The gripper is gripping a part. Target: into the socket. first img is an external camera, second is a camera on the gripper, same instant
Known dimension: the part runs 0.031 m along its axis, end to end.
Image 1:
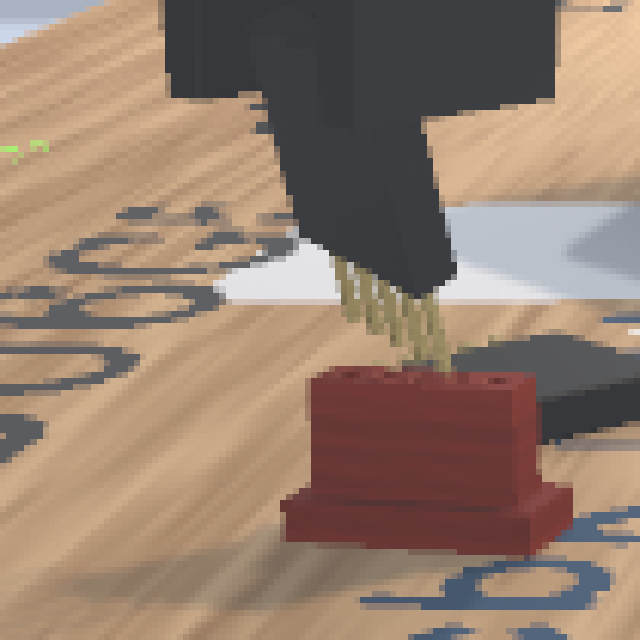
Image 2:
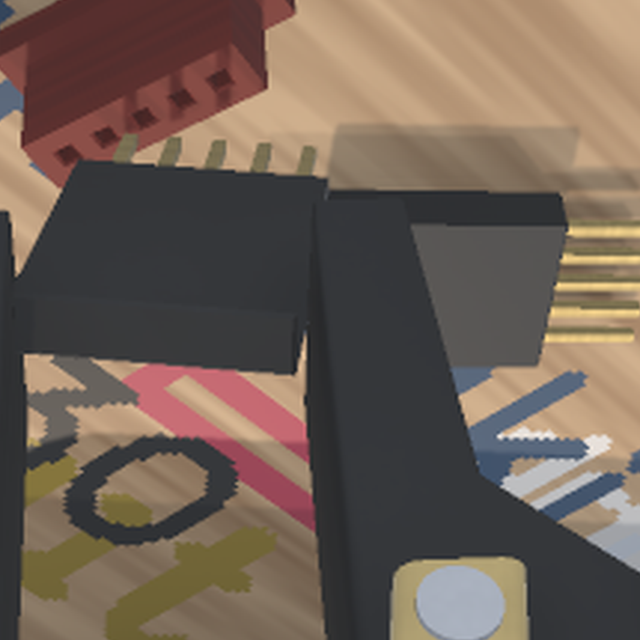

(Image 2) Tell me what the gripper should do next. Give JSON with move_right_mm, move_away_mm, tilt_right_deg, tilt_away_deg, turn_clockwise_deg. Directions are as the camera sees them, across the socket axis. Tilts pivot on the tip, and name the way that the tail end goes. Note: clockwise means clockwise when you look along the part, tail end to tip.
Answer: {"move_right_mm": -5.9, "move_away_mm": -1.6, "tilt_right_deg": 10, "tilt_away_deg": 19, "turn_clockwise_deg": -32}
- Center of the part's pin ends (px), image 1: (399, 344)
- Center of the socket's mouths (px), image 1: (421, 377)
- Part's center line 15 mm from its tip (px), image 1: (362, 198)
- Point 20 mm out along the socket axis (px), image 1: (411, 146)
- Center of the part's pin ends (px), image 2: (220, 146)
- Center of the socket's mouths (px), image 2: (143, 118)
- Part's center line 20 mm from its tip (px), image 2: (179, 260)
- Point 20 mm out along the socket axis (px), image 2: (143, 306)
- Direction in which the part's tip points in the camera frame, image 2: [0.11, -0.36, 0.93]
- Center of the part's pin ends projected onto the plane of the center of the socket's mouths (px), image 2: (219, 132)
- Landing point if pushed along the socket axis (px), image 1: (400, 362)

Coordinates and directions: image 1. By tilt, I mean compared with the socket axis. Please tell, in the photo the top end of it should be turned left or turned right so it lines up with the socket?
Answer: right
